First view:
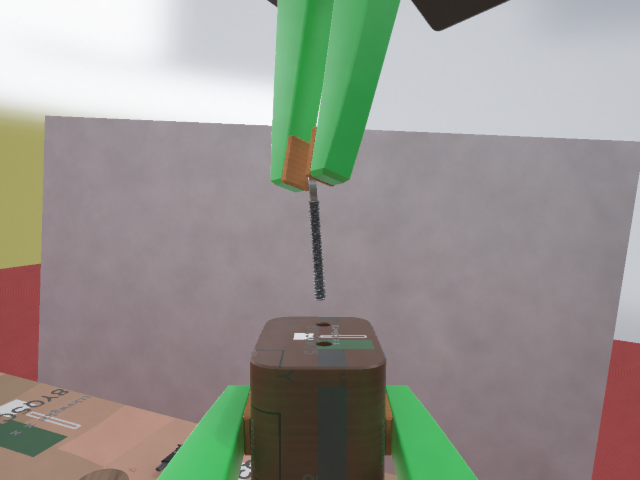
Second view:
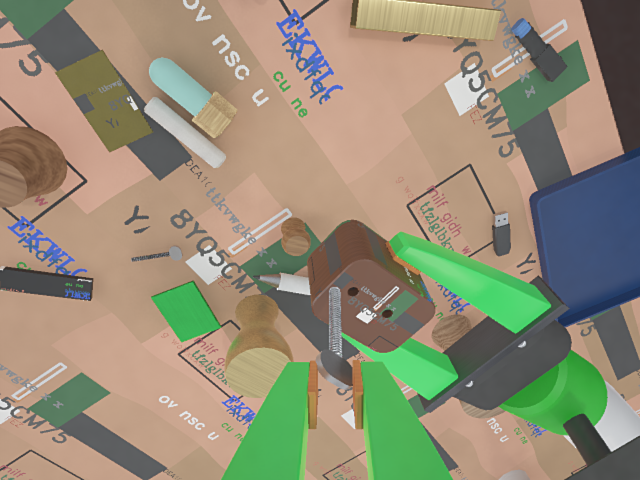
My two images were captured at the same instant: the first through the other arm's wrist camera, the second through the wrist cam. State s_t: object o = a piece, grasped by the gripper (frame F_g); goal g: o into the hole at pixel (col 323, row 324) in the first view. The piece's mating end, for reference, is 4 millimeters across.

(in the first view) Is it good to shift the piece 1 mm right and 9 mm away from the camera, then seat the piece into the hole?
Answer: Not yet. That move goes the wrong way. Swing the piece's tail end 4° right and 4° towards the camera, pivoting on its leading end. Move the piece 1 mm right and 9 mm towards the camera. Then guide it straight in.
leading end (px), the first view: (320,299)
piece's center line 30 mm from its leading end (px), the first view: (314,205)
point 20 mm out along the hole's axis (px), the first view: (323,257)
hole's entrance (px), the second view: (353,292)
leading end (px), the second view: (334,290)
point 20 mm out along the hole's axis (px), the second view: (362,329)
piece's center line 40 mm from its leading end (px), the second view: (336,380)
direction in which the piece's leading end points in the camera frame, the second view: [0.02, -0.52, 0.85]
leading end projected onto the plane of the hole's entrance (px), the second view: (333,281)
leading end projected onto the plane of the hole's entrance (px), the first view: (320,316)
